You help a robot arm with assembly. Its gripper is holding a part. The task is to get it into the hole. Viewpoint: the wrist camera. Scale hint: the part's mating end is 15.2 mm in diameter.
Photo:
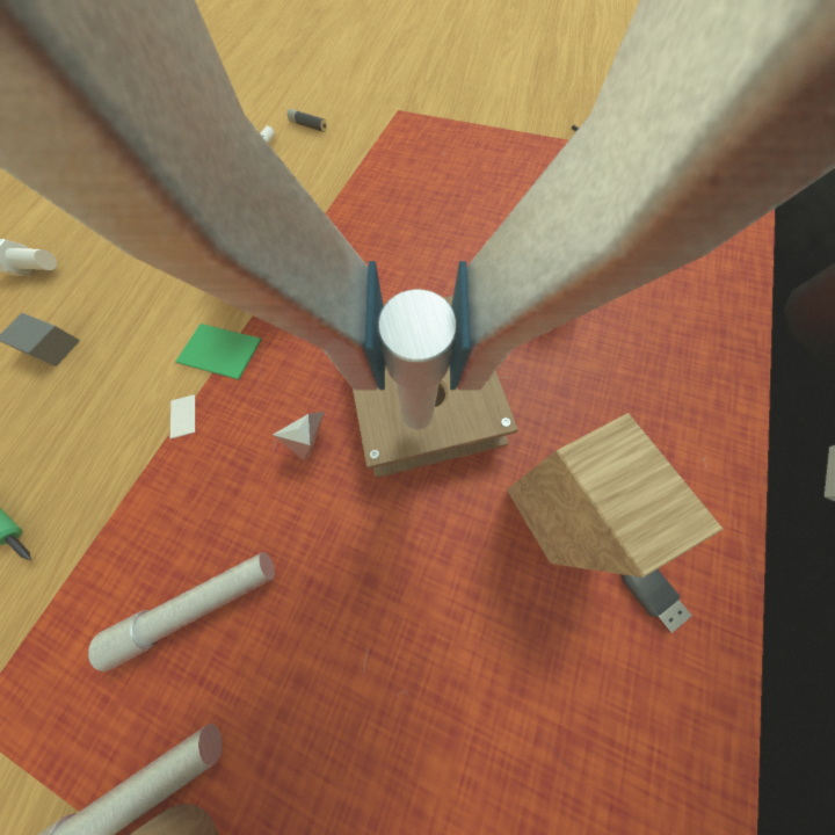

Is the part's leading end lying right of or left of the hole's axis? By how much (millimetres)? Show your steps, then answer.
Tip at (417, 414), hole at (430, 392)
Gap along the axis ≈ 20.1 mm
Pushed straight in, it lands at (419, 428)
Its miss has a component of 13.5 px left
Scale that way ≈ 1.78 px/mm
Offset = 13.5 / 1.78 = 7.6 mm
=> 7.6 mm left
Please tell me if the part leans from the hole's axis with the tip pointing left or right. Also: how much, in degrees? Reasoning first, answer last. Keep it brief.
Tip at (417, 414)
50 mm back along its center line: (417, 378)
If it were straight, that would be at (410, 360)
The difference has a component of 6.0 px right
At about 2.88 px/mm, that's 6.0 / 2.88 = 2.1 mm
Its back end leans asin(2.1 / 50) = 2° that way, so its tip points left
=> 2° left
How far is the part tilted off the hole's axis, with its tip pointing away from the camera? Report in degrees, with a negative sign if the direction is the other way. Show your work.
If it were straight, the part would be seen about 22° from end-on
It's seen about 14° from end-on
Its back end leans 22 - 14 = 8° towards the camera, so its tip points away from the camera
=> 8
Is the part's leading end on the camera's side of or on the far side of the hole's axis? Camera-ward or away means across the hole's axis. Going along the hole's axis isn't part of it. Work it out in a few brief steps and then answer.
Tip at (417, 414), hole at (430, 392)
Gap along the axis ≈ 20.1 mm
Pushed straight in, it lands at (419, 428)
Its miss has a component of 34.7 px towards the camera
Scale that way ≈ 1.64 px/mm
Offset = 34.7 / 1.64 = 21.2 mm
=> camera's side
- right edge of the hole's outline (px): (445, 391)
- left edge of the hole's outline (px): (414, 393)
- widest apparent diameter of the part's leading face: 31 px
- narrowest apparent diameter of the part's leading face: 30 px
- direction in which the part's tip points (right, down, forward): [0.00, 0.24, 0.97]
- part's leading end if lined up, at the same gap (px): (429, 375)
